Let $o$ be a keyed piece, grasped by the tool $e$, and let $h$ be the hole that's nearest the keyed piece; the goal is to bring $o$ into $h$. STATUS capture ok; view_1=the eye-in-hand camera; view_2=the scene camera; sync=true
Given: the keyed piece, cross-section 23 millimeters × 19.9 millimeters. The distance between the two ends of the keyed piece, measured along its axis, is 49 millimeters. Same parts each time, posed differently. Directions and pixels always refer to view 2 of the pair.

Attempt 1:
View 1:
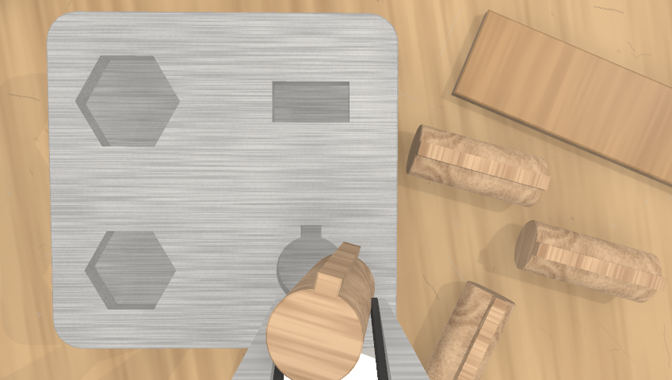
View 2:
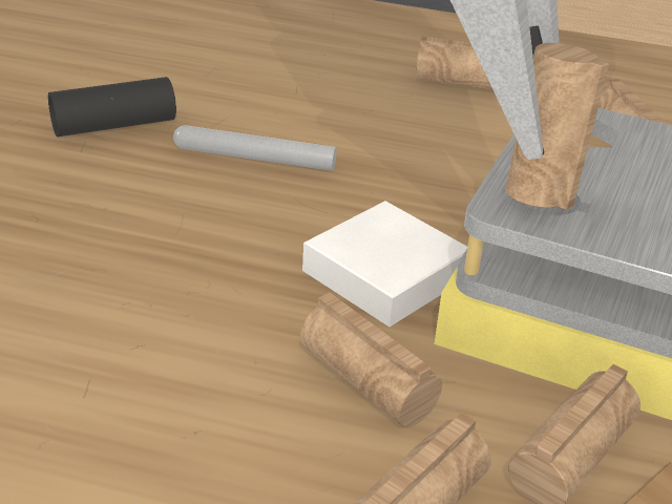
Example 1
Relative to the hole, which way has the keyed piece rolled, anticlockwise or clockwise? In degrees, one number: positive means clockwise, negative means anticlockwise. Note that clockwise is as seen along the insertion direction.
14
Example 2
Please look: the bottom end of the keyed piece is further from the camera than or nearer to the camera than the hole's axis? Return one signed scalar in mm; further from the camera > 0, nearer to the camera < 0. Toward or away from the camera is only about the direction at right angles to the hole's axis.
-8.3
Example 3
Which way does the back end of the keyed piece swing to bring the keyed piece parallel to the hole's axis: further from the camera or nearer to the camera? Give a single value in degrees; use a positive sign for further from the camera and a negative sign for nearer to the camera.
-7
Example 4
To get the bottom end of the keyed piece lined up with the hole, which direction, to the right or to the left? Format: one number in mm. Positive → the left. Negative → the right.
-5.2
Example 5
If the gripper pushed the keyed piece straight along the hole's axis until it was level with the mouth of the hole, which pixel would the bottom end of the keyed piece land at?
[532, 207]
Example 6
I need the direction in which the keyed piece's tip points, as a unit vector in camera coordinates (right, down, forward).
[-0.12, 0.88, 0.47]

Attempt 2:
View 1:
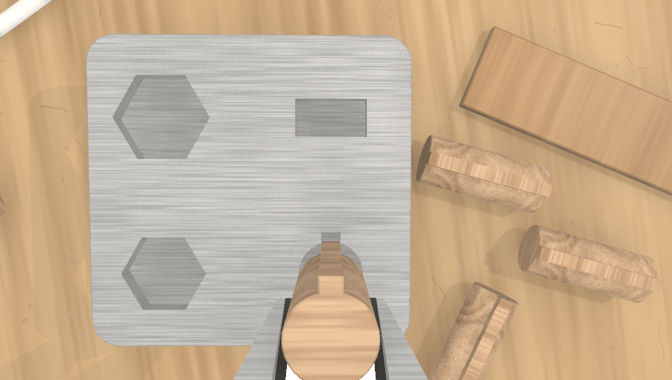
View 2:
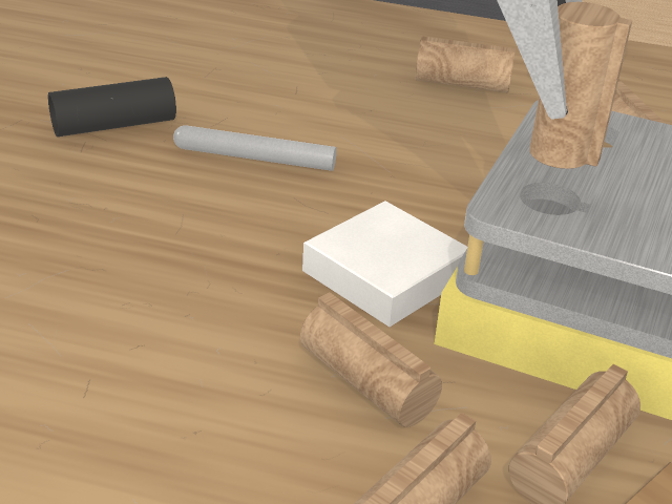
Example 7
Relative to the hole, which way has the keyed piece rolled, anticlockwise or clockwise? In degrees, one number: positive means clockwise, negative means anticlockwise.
0
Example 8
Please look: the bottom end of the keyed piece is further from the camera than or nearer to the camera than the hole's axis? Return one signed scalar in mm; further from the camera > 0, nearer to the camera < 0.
0.0
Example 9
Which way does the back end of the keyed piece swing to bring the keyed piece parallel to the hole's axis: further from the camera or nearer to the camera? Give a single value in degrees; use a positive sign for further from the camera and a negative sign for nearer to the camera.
0
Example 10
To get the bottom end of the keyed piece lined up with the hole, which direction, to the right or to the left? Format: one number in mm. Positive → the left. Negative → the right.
0.0
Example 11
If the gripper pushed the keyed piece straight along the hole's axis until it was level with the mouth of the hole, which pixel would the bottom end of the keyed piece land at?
[550, 198]
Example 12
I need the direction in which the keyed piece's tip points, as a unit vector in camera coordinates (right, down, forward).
[-0.06, 0.82, 0.57]

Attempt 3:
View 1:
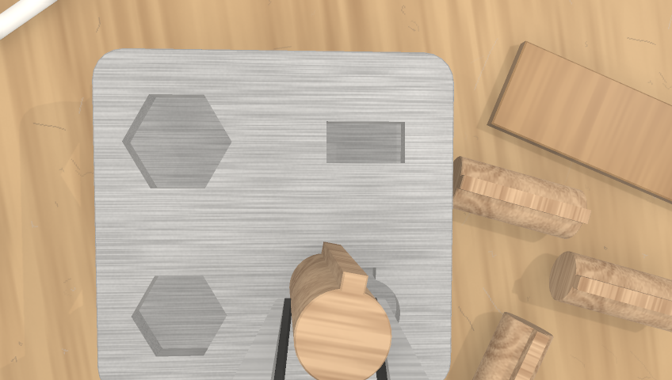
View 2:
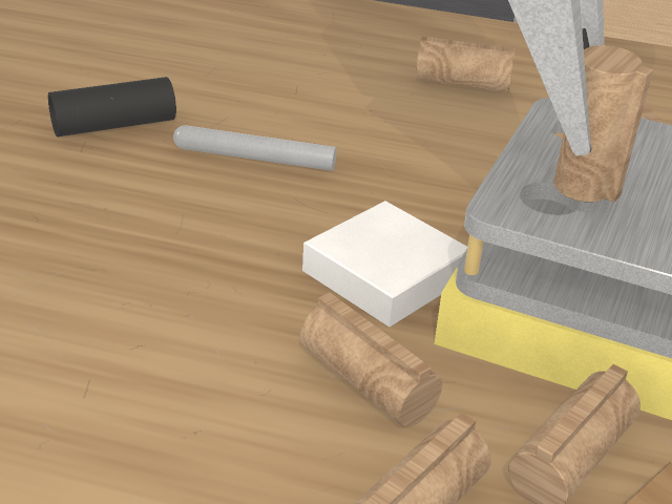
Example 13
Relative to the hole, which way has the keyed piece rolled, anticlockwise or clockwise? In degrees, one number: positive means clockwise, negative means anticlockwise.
11
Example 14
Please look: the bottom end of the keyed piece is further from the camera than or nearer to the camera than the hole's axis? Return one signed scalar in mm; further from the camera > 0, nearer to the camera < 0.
11.2
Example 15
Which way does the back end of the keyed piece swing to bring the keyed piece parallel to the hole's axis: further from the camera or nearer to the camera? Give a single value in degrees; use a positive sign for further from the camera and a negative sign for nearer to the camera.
3
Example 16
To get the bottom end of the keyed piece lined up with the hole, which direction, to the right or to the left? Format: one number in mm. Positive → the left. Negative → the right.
9.8
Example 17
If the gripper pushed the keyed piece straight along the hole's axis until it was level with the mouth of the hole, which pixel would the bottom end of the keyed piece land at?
[581, 187]
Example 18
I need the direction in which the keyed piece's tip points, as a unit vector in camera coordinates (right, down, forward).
[-0.05, 0.79, 0.62]
